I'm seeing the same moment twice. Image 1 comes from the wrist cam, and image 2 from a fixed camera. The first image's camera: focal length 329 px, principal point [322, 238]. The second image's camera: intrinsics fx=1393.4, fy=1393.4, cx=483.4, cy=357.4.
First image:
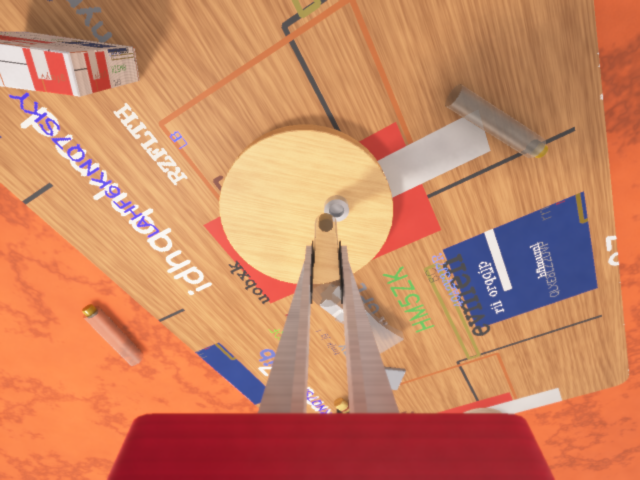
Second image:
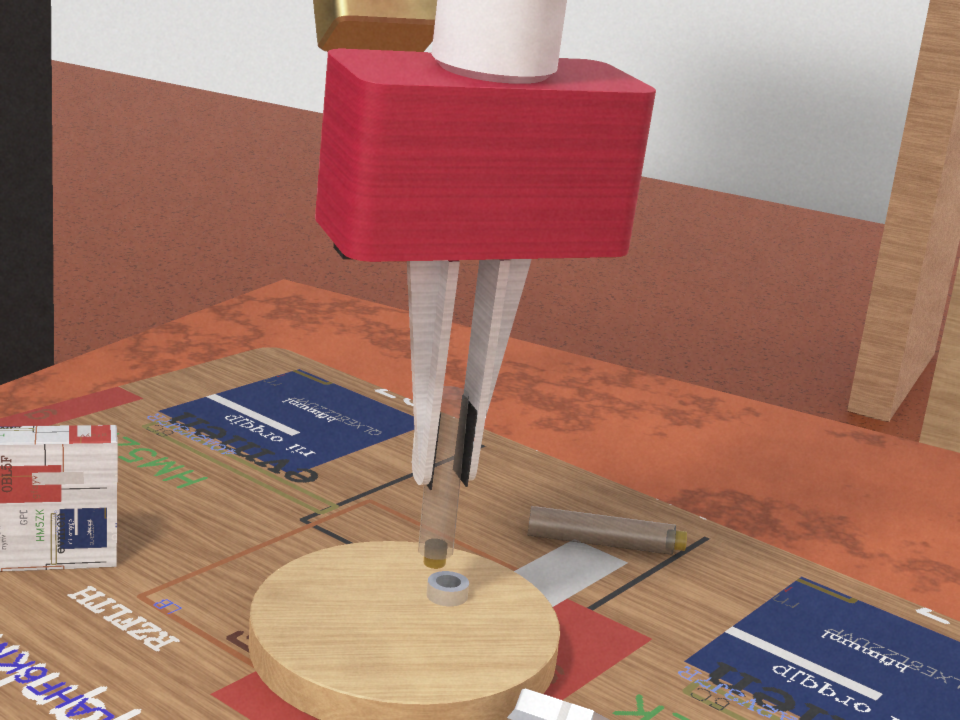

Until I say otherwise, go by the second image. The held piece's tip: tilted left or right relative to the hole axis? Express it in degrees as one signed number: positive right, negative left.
0

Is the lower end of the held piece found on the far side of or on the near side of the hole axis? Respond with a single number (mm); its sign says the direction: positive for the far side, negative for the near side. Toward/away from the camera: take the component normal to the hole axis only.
-4

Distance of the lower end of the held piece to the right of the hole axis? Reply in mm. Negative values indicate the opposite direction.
-6

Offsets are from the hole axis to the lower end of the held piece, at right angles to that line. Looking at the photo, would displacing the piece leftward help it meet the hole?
No
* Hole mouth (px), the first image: [336, 210]
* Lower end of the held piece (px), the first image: [325, 218]
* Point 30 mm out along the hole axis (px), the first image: [338, 236]
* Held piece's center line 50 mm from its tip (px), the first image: [326, 269]
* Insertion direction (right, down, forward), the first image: [0.00, -0.53, 0.85]
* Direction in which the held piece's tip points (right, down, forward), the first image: [0.00, -0.53, 0.85]
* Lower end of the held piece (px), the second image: [434, 563]
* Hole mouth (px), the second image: [448, 581]
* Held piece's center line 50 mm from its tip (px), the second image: [446, 440]
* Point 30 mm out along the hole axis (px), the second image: [455, 509]
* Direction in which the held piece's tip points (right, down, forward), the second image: [-0.10, 0.94, 0.34]
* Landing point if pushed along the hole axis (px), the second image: [432, 584]
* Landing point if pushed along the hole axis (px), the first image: [325, 212]
